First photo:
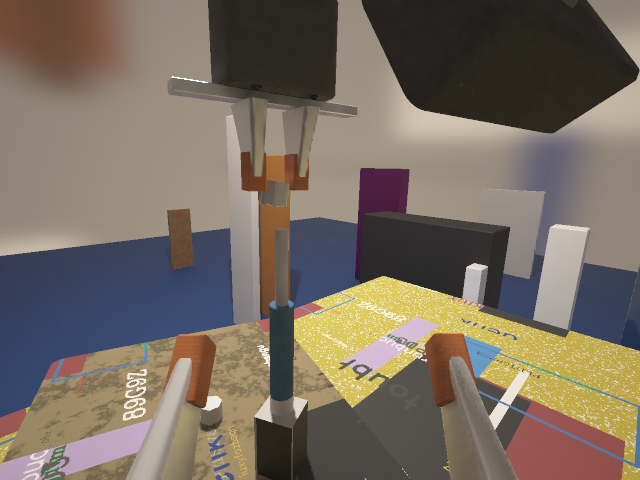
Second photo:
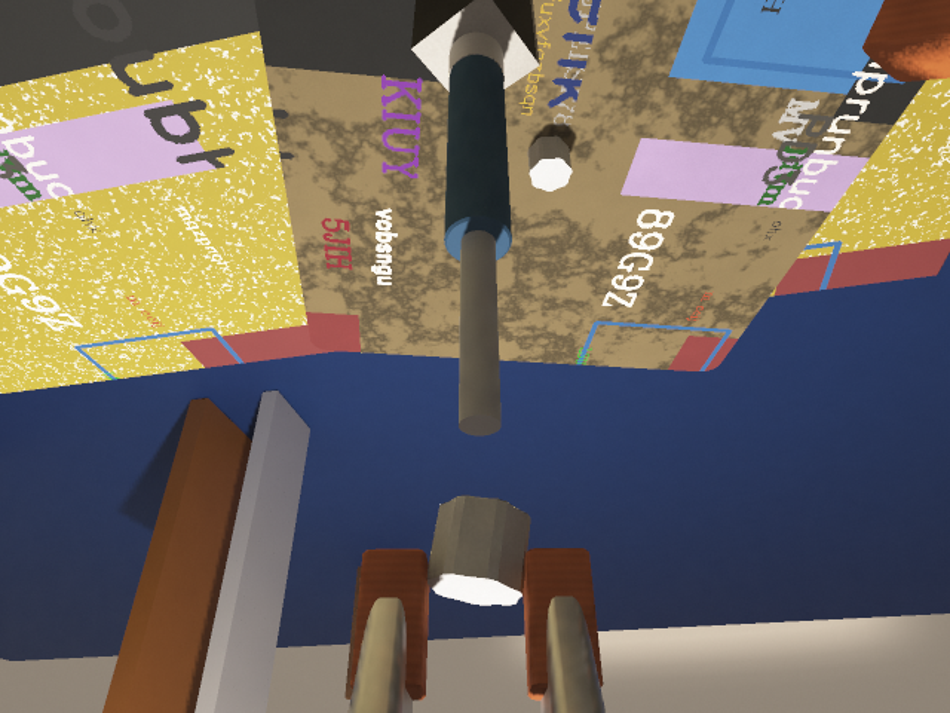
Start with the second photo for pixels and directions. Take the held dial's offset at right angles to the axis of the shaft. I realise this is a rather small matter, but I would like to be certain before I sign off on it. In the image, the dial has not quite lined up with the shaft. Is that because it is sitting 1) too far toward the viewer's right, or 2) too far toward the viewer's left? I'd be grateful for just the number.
1
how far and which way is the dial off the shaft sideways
1 mm right
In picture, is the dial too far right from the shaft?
Yes
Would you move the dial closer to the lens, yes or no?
Yes
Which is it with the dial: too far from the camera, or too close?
Too far from the camera, 10 mm.
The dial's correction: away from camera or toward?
Toward the camera.
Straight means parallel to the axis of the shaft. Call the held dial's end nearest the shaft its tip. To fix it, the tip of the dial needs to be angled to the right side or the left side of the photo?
It needs to be angled to the left side.
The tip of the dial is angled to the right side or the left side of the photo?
It is angled to the right side.
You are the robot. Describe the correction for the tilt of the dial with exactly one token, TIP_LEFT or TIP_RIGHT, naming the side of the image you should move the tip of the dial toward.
TIP_LEFT
